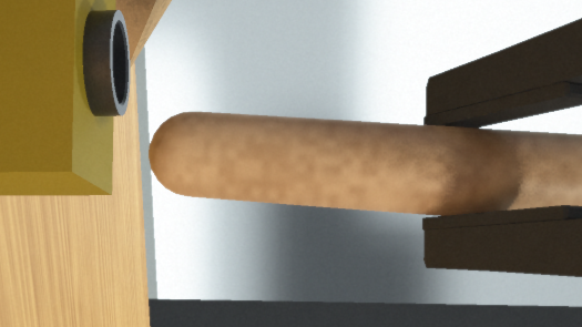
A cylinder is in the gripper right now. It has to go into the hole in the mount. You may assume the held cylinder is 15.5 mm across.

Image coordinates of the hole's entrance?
(120, 63)
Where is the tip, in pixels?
(150, 151)
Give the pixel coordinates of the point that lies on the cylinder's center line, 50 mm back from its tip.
(432, 170)
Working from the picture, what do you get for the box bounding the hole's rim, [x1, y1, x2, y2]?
[112, 22, 128, 103]
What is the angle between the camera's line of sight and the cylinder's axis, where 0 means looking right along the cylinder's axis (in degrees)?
80°
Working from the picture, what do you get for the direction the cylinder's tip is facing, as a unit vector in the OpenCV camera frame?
[-0.98, -0.09, 0.16]
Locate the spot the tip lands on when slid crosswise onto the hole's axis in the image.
(162, 62)
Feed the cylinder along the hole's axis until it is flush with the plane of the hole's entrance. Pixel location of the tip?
(104, 152)
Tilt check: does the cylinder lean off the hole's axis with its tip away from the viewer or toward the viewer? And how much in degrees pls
away, 1°
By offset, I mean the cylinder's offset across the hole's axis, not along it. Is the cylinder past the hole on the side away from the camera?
No
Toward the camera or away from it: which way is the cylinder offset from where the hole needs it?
Toward
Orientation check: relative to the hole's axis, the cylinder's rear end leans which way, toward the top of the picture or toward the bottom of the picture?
down
